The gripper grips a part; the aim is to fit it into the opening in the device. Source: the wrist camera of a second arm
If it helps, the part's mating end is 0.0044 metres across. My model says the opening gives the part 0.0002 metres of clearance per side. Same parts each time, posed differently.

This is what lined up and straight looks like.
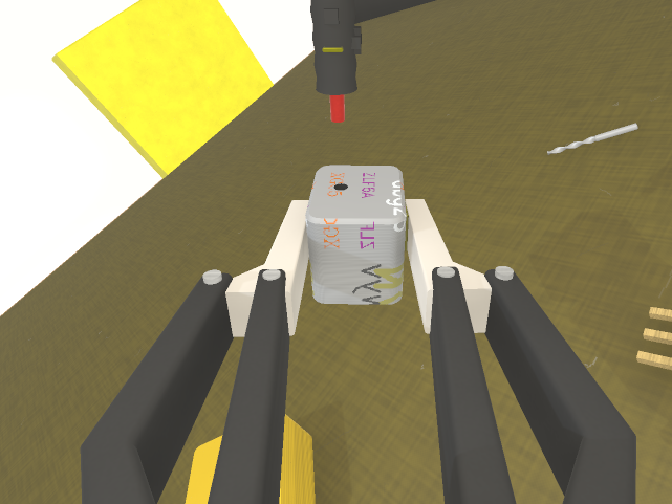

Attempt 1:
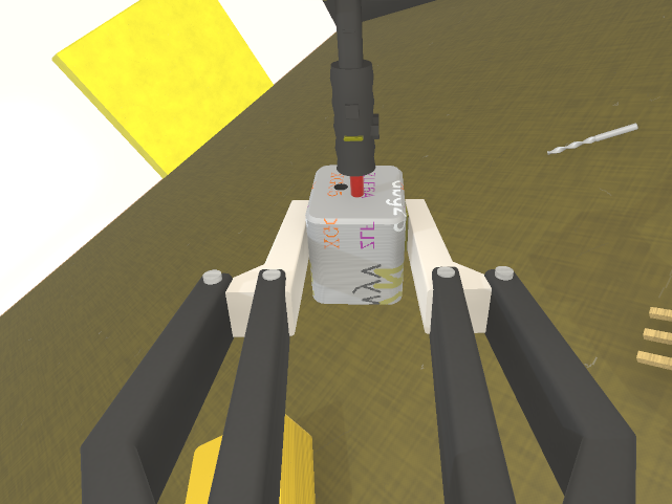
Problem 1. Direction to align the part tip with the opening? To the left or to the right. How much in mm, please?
left, 5.4 mm

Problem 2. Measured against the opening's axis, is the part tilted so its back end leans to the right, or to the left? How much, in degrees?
left, 1°
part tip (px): (357, 194)

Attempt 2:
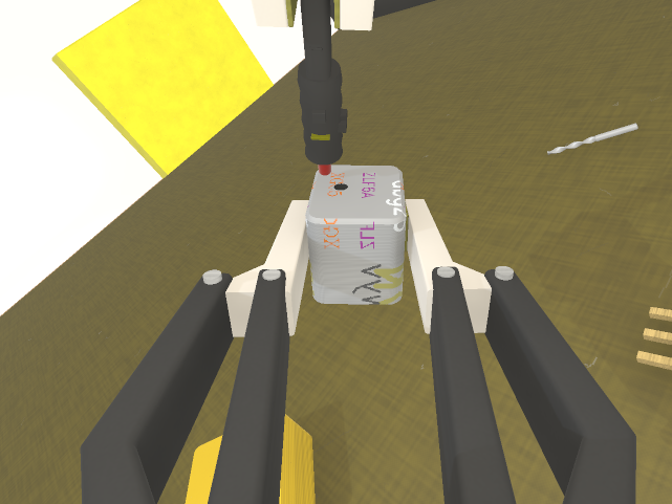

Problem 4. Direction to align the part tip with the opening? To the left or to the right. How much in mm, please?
right, 5.2 mm

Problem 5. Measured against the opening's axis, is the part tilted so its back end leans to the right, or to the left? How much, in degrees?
right, 1°
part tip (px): (325, 170)

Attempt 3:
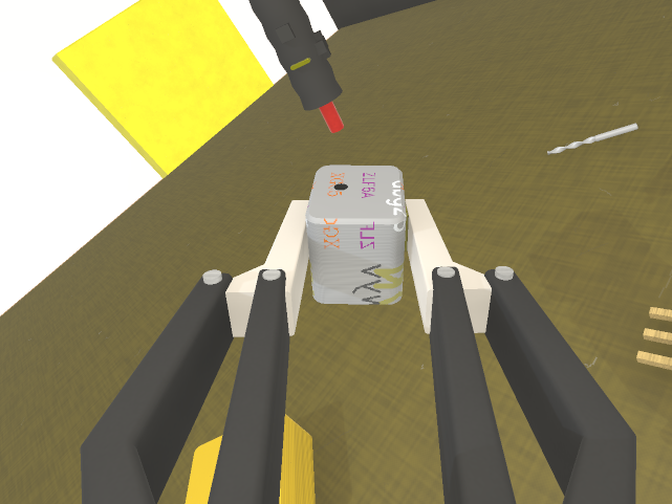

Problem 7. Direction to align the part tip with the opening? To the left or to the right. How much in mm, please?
right, 0.2 mm

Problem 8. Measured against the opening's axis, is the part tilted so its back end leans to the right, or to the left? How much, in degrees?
left, 23°
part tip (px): (337, 129)

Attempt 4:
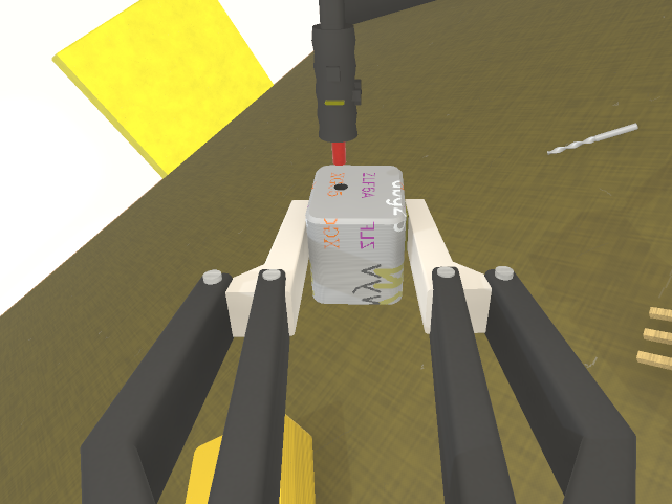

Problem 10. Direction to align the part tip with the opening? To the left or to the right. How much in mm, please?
right, 0.1 mm

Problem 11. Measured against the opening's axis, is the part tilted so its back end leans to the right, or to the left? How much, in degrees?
0°
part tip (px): (339, 162)

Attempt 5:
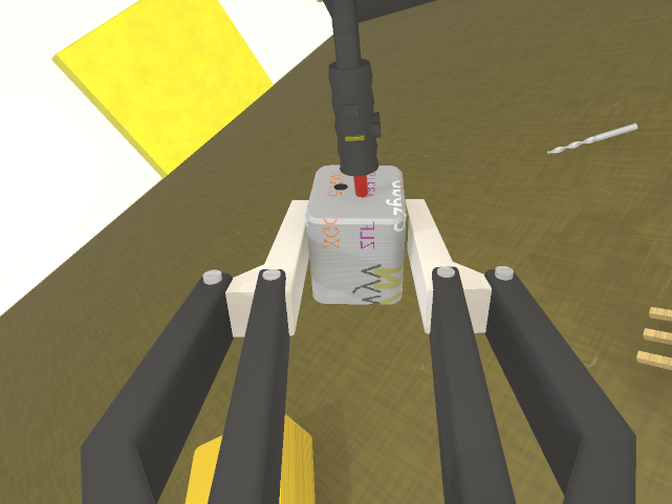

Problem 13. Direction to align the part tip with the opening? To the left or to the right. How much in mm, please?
left, 6.9 mm

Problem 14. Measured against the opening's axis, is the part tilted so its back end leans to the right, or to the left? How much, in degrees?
left, 4°
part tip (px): (361, 193)

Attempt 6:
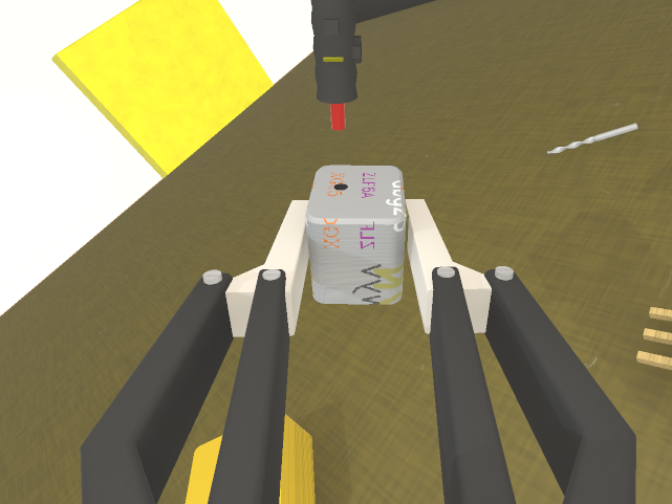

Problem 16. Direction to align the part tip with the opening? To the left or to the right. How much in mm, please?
0.0 mm

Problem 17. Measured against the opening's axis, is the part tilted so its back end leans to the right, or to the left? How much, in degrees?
0°
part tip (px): (338, 127)
